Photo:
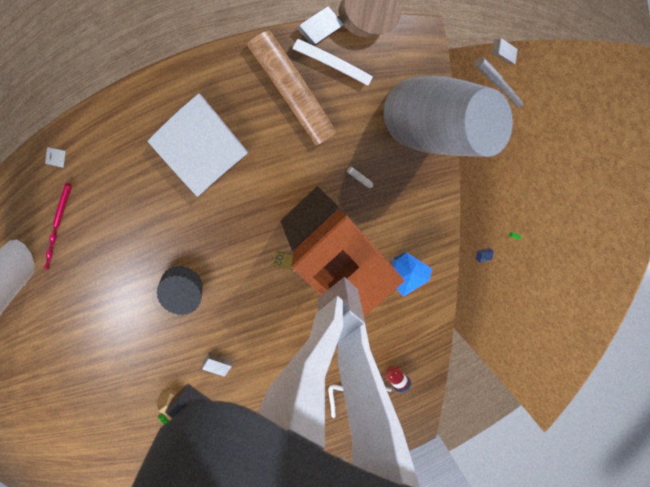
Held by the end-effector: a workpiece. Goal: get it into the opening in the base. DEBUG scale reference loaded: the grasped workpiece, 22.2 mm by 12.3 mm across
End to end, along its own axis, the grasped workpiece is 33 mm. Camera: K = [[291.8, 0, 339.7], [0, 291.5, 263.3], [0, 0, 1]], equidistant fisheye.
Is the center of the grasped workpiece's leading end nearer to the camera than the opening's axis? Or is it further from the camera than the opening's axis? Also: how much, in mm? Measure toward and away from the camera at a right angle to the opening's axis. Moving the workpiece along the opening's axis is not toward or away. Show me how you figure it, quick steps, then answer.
Leading end at (337, 293), opening at (336, 272)
Gap along the axis ≈ 12.8 mm
Pushed straight in, it lands at (335, 285)
Its miss has a component of 12.5 px further from the camera
Scale that way ≈ 1.44 px/mm
Offset = 12.5 / 1.44 = 8.7 mm
Answer: 8.7 mm further
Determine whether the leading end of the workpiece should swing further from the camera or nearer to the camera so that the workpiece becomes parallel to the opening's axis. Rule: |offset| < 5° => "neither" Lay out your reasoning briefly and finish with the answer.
If it were straight, the workpiece would be seen about 23° from end-on
It's seen about 36° from end-on
Its back end leans 36 - 23 = 13° further from the camera, so its leading end points nearer to the camera
Answer: Further
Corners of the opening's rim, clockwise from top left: (312, 277), (342, 249), (359, 267), (330, 293)
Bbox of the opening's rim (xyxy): [312, 249, 359, 293]
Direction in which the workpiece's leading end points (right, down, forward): [-0.08, -0.50, 0.86]
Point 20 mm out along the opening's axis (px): (340, 282)
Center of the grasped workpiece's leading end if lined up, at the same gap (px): (338, 278)
